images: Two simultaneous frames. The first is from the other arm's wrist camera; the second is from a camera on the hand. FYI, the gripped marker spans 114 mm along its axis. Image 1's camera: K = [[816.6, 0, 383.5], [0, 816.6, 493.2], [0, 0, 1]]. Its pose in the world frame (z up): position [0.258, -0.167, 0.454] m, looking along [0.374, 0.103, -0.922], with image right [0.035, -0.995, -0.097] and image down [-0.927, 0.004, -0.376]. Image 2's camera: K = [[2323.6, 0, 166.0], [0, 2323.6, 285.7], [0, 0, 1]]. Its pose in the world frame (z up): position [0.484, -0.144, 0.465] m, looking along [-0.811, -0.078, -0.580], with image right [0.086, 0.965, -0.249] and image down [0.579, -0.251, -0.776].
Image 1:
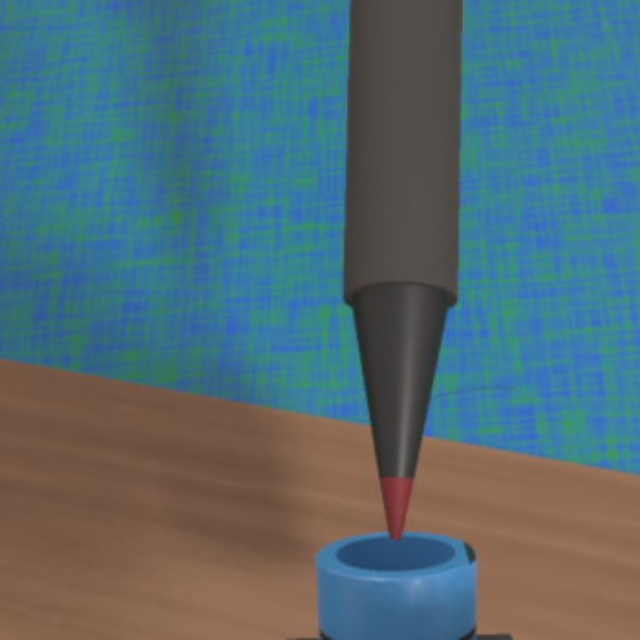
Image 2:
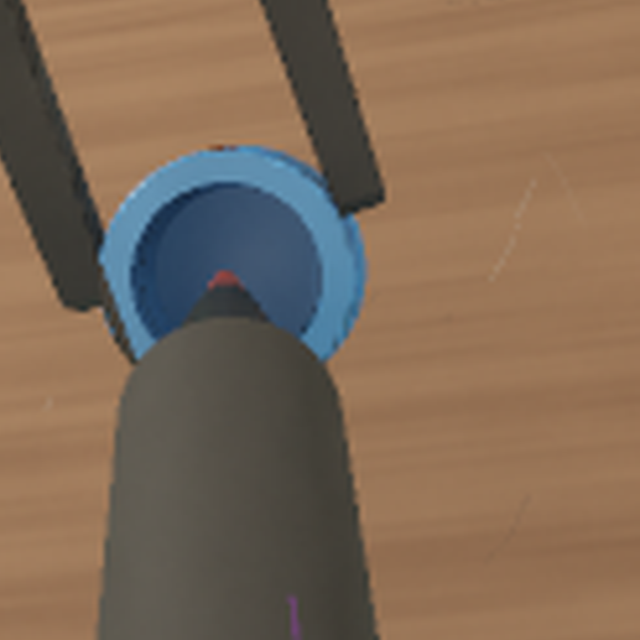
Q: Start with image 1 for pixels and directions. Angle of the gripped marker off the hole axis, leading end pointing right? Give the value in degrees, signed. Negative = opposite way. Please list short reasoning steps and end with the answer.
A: Leading end at [395, 539]
50 mm back along its center line: [401, 230]
If it were straight, that would be at [387, 206]
The difference has a component of 14.8 px right
At about 6.54 px/mm, that's 14.8 / 6.54 = 2.3 mm
Its tail end leans asin(2.3 / 50) = 3° that way, so its leading end points left
Answer: -3
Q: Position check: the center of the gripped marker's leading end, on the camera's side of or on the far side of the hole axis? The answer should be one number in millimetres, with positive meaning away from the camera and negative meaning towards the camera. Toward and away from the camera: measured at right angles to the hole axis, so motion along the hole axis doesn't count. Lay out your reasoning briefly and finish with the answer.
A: Leading end at [395, 539], hole at [395, 552]
Gap along the axis ≈ 2.1 mm
Pushed straight in, it lands at [395, 552]
Its miss has a component of 0.0 px away from the camera
Scale that way ≈ 1.85 px/mm
Offset = 0.0 / 1.85 = 0.0 mm
Answer: 0.0
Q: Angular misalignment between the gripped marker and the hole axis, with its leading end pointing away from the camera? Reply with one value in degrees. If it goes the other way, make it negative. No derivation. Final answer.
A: -17
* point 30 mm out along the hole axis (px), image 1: [390, 361]
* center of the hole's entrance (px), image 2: [226, 278]
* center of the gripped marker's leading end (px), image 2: [225, 278]
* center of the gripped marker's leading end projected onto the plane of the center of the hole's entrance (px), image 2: [226, 278]
